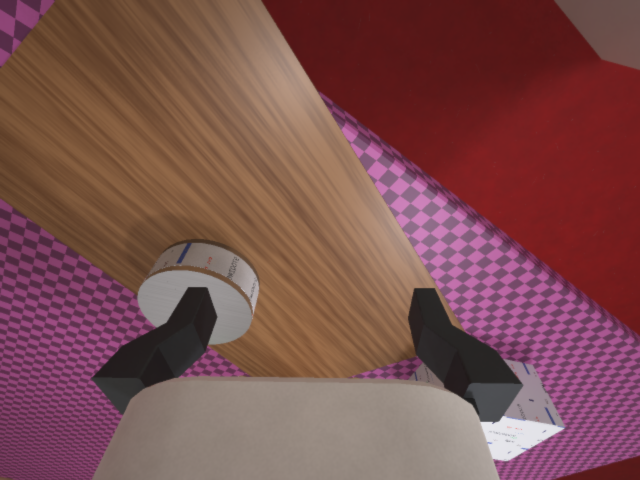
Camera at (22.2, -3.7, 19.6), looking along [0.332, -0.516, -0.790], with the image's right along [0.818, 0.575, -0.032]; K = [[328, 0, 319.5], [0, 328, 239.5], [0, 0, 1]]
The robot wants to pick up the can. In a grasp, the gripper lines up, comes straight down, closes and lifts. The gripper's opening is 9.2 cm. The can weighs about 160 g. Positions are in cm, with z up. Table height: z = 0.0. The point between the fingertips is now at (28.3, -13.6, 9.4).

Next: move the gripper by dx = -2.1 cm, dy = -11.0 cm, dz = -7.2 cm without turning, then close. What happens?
A finger hits the can on the way in.

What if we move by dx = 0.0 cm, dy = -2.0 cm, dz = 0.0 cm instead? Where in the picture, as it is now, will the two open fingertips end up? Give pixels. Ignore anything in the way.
(196, 324) and (381, 325)

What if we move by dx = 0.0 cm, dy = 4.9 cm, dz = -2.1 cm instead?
(271, 207) and (482, 206)

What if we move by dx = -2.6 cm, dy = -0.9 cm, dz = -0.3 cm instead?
(155, 284) and (353, 285)

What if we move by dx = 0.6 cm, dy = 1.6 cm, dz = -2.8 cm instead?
(251, 249) and (431, 249)

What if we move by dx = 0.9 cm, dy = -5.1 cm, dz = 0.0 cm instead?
(190, 358) and (355, 360)

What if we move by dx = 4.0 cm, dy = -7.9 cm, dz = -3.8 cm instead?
(234, 343) and (361, 344)

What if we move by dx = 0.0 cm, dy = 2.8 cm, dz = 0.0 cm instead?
(239, 267) and (459, 267)

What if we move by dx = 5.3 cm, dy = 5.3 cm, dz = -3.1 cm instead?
(367, 243) and (551, 243)
